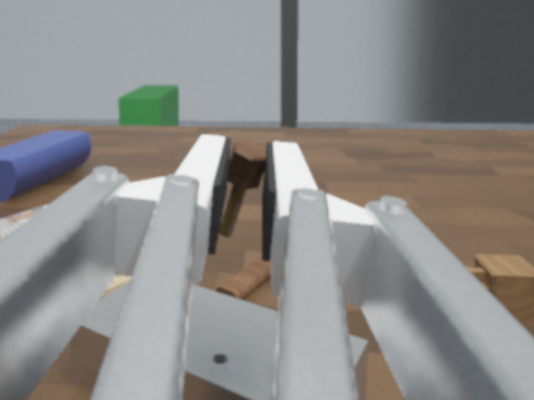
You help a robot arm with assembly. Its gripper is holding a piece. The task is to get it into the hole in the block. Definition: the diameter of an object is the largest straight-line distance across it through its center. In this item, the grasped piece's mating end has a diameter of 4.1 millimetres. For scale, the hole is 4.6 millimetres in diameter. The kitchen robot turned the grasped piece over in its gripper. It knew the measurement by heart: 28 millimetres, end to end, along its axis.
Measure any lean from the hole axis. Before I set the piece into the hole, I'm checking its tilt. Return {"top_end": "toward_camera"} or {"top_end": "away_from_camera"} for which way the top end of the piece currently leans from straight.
{"top_end": "toward_camera"}
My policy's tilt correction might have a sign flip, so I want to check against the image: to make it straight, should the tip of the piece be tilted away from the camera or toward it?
The tip should be tilted toward the camera.
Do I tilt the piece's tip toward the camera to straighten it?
Yes.
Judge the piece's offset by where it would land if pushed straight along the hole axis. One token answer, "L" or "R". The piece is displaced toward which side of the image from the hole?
R
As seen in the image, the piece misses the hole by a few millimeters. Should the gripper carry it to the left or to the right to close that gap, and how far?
To the left, 1.8 mm
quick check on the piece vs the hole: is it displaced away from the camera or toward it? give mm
away from the camera, 3.0 mm
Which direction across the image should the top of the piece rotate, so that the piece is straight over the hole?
Left
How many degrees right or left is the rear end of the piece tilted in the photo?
15° right.
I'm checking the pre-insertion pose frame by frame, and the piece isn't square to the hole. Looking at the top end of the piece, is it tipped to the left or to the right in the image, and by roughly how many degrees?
To the right, about 15°
